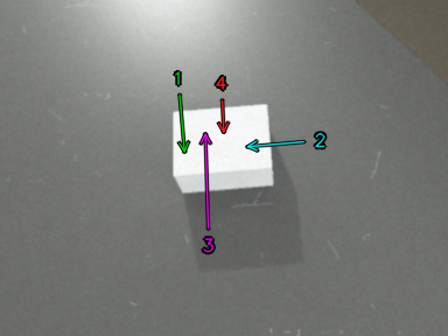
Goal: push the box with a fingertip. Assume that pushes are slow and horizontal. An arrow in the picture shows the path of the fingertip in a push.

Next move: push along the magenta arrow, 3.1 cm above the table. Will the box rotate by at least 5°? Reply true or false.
true
